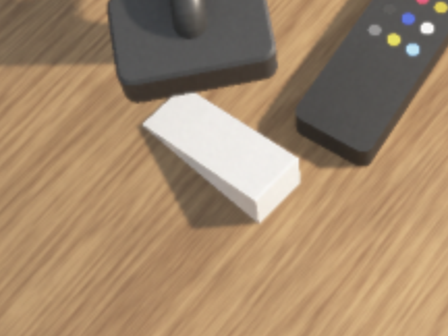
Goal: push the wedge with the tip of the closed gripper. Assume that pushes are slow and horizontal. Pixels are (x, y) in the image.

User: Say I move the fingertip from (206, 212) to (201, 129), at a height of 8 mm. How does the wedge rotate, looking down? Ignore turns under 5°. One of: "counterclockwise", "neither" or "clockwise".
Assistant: clockwise
